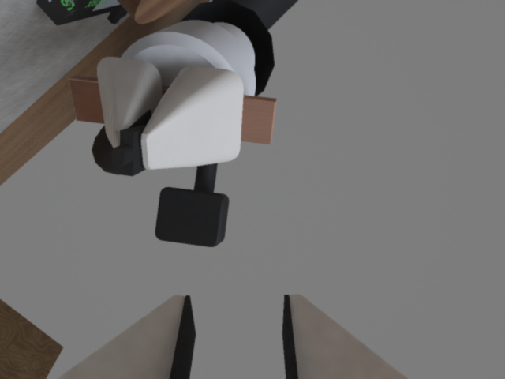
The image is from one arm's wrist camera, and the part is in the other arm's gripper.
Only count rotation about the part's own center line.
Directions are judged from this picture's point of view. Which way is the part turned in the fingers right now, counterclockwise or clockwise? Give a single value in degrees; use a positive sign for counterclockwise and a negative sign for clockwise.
0
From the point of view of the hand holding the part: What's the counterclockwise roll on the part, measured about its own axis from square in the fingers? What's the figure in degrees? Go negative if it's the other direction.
0
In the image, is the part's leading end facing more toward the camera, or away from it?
toward
